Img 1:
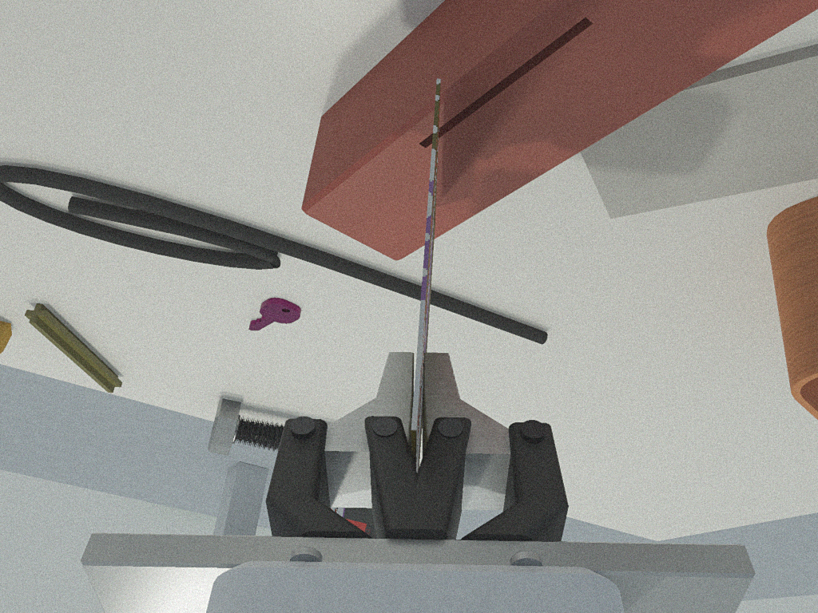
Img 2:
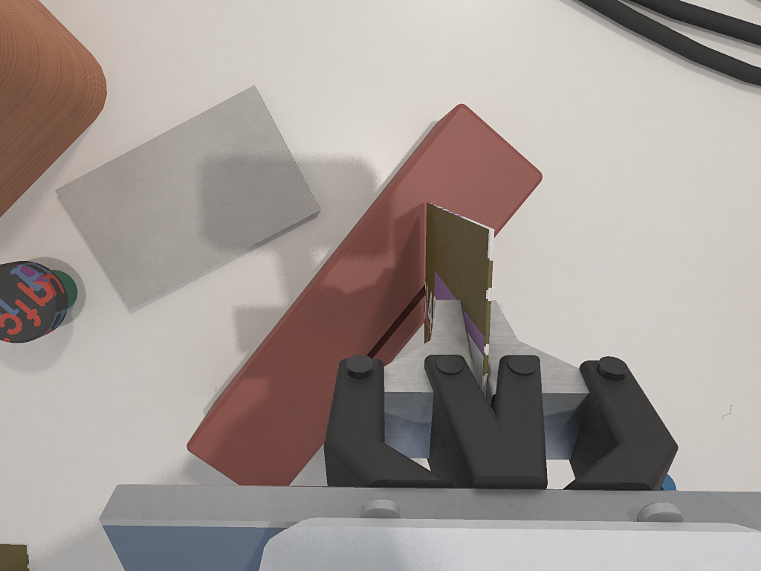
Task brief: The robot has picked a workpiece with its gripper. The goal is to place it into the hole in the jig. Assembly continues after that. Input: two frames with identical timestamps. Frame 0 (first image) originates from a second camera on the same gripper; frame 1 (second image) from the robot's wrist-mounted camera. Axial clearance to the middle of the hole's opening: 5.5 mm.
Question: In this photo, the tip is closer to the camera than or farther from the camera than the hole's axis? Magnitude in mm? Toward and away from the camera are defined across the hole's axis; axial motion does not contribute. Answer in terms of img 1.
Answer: 20.5 mm farther

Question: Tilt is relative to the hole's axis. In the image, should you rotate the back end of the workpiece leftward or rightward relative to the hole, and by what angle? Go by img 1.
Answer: Leftward, 2°

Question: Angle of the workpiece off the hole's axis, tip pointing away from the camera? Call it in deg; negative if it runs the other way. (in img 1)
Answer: 3

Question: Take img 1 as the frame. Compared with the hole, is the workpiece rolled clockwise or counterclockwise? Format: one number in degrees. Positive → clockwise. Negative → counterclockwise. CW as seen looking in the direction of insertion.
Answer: -39

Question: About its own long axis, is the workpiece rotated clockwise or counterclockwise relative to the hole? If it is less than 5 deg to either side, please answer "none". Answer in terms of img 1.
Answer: Counterclockwise
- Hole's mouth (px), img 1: (496, 90)
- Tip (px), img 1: (435, 160)
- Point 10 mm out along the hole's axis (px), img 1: (494, 121)
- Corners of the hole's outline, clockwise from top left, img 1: (418, 143), (585, 17), (593, 23), (425, 148)
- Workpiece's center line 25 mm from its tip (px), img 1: (430, 237)
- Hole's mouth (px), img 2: (385, 337)
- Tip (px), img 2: (426, 282)
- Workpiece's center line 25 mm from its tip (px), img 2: (436, 300)
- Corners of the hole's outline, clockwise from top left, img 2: (433, 274), (438, 278), (340, 397), (334, 394)
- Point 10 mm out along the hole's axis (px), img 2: (388, 345)
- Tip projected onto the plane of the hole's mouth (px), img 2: (424, 280)
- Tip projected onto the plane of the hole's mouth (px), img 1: (437, 144)
